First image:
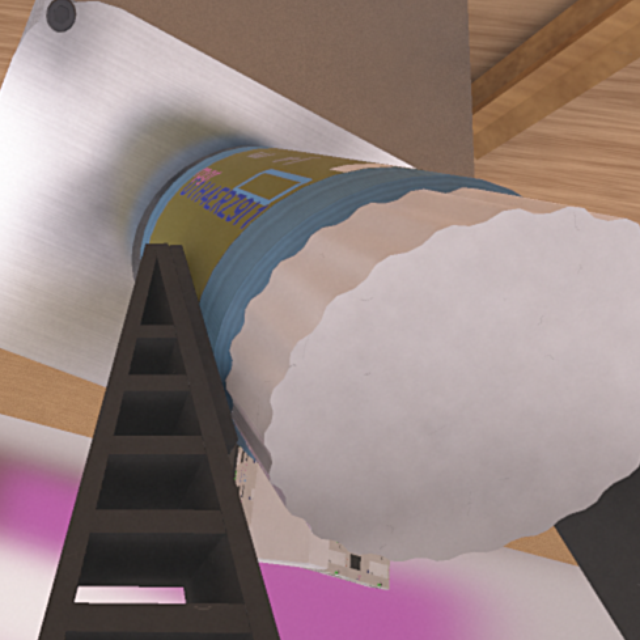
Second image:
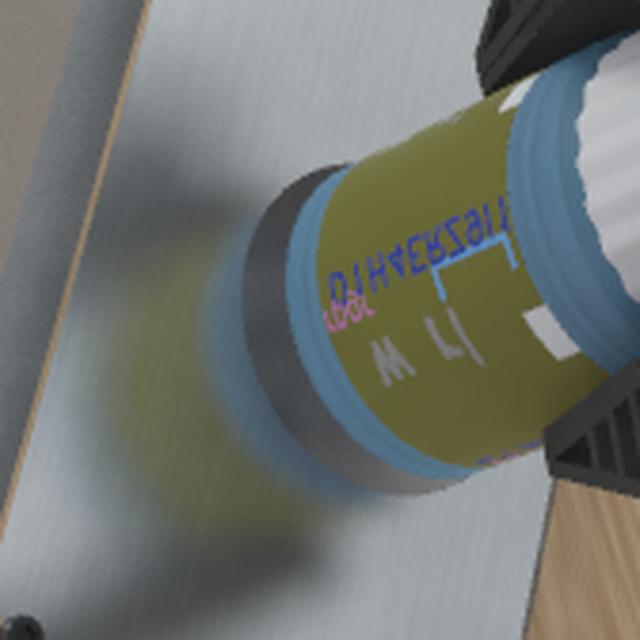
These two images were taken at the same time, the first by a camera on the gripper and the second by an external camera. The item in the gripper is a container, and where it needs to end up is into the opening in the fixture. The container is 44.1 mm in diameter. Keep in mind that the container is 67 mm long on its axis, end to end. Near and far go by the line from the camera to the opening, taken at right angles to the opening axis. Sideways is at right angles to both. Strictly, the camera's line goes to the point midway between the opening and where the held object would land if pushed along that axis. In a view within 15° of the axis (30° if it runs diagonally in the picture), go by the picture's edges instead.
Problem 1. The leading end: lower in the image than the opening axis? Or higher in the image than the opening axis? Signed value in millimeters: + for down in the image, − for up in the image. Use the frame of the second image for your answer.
0.5

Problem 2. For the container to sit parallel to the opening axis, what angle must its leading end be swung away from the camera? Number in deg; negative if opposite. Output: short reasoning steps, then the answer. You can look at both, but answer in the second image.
If it were straight, the container would be seen about 40° from end-on
It's seen about 45° from end-on
Its tail end leans 45 - 40 = 5° away from the camera, so its leading end points toward the camera
Answer: 5

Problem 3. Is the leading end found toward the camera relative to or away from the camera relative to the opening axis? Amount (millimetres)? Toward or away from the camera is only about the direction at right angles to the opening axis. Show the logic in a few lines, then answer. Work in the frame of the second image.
The second image: leading end at (405, 323), opening at (386, 328)
The first image: leading end at (237, 249), opening at (231, 250)
Let g be the gap along the axis, d the offset away from the second image's camera, and s the offset downward in the second image
s ≈ 0.5 mm
In the second image it looks 2.7 mm out along the axis: 0.63 g + 0.77 d = 2.7
In the first image it looks 0.7 mm out along the axis: 0.49 g - 0.75 d + 0.44 s = 0.7
Solving: g = 2.8 mm, d = 1.2 mm
Answer: away, 1.2 mm
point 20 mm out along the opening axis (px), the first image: (268, 284)
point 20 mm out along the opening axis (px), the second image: (475, 288)
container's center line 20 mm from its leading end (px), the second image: (506, 279)
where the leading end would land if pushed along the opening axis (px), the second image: (393, 328)
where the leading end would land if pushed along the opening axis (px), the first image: (232, 245)
